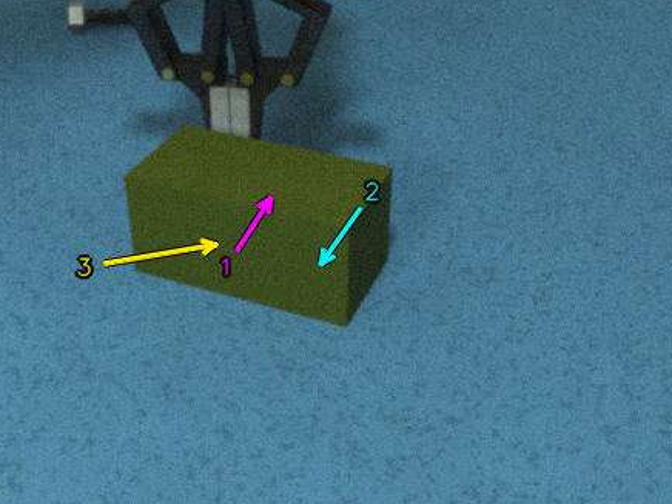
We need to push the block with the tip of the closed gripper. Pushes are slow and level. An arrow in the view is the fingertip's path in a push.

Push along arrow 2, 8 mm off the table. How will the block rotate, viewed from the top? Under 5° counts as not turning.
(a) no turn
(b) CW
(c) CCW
b
